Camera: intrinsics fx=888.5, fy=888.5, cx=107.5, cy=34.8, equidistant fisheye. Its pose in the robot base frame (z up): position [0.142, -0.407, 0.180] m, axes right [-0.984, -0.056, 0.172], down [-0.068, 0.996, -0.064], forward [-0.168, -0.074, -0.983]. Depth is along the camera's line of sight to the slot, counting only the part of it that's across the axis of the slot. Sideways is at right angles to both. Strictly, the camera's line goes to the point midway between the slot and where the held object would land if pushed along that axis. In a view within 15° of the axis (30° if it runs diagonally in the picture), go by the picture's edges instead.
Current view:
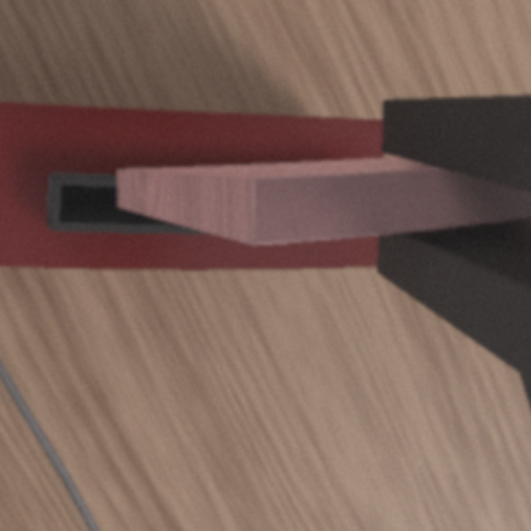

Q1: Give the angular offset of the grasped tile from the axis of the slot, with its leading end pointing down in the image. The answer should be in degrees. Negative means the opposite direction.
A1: 3.9
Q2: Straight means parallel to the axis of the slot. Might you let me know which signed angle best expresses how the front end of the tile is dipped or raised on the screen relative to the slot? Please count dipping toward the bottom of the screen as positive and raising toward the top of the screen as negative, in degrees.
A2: +3.9°
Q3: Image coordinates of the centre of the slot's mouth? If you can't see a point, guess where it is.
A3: (216, 207)
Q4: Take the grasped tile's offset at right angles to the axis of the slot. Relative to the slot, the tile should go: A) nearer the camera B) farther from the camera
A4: A
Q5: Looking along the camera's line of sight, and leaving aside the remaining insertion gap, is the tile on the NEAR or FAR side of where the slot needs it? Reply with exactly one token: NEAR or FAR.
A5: FAR
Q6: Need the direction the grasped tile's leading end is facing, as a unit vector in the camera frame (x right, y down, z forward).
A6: [-0.17, 0.13, 0.98]
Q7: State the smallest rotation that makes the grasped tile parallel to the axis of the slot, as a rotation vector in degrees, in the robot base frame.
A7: [-4, 0, 0]
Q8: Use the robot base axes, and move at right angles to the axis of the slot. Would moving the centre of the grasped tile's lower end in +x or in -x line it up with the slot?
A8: +x
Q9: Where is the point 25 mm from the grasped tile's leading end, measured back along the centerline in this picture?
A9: (340, 185)
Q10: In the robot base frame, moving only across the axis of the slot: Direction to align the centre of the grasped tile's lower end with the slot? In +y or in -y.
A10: +y
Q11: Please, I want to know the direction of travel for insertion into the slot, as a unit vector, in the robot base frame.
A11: [0.00, 0.00, -1.00]
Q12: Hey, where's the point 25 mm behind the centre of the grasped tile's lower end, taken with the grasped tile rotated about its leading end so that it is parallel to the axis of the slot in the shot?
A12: (340, 198)
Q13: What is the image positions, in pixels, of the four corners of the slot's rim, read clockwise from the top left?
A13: (61, 184), (358, 190), (356, 225), (59, 222)
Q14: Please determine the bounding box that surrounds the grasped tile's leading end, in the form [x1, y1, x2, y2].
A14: [116, 156, 415, 206]
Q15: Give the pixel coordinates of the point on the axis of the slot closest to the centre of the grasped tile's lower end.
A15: (229, 213)
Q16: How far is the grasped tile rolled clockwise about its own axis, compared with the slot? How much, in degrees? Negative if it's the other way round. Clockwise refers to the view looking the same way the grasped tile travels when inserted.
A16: -3.6
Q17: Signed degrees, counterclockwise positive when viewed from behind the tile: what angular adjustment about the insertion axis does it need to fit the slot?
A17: -3.6
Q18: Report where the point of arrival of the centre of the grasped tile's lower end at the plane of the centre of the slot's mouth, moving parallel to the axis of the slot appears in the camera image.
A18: (261, 177)
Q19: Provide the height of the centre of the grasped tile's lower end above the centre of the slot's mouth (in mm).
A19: 6.9
